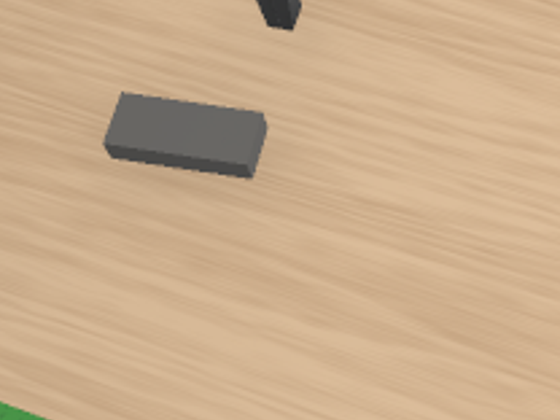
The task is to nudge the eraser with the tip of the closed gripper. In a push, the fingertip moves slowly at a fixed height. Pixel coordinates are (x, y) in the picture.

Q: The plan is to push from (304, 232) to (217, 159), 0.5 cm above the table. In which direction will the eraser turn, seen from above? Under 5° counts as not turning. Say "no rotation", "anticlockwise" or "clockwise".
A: anticlockwise
